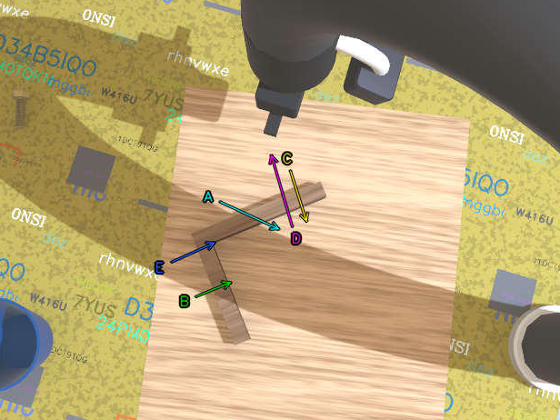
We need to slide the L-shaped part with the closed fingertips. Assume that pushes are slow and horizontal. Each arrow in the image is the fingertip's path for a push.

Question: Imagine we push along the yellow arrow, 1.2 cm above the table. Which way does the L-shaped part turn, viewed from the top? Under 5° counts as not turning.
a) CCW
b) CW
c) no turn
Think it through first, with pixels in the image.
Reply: The push goes from [290, 170] to [306, 221].
In the image, it goes mostly down.
The center of mass is at [244, 248].
The push's line passes right of the center of mass.
Pushing down, right of the center of mass, turns it clockwise.
Answer: b
